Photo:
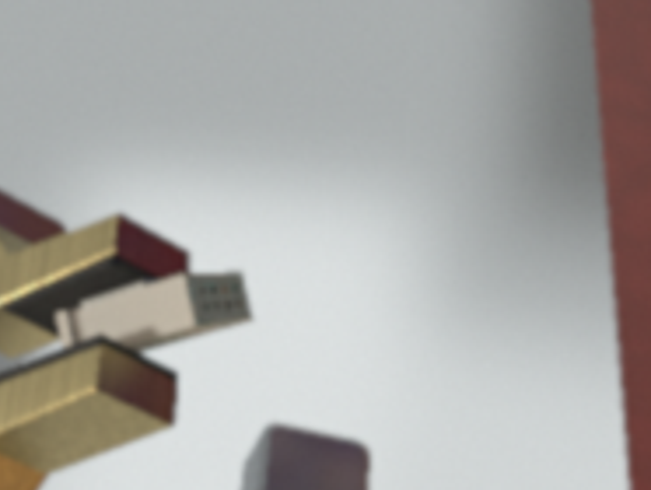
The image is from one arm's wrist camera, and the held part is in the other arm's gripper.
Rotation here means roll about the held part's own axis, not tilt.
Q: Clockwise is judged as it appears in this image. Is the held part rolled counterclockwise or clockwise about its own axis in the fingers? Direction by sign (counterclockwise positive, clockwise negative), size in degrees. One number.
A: +26
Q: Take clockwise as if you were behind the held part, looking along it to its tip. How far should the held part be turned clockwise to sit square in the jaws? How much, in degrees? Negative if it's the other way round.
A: -26
